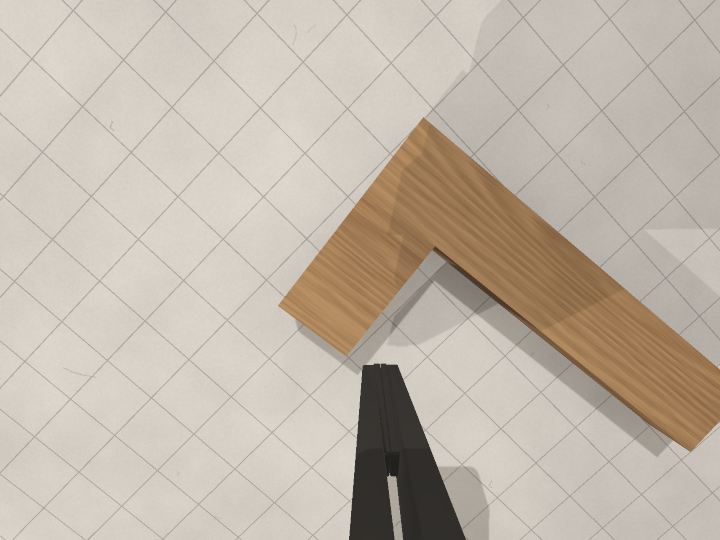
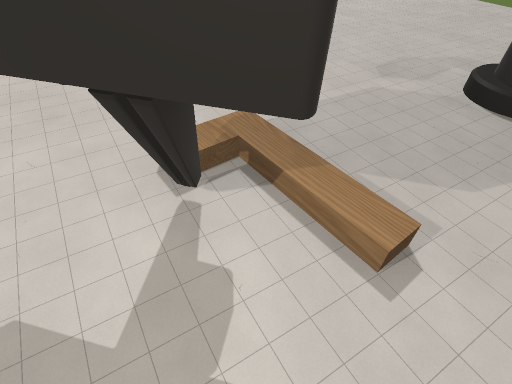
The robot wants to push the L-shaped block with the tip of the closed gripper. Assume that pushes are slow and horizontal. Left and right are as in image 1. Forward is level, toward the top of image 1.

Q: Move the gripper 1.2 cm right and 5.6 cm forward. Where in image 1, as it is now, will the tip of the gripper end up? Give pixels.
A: (415, 214)

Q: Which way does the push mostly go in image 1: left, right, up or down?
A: up

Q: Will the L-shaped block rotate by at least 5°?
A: Yes.
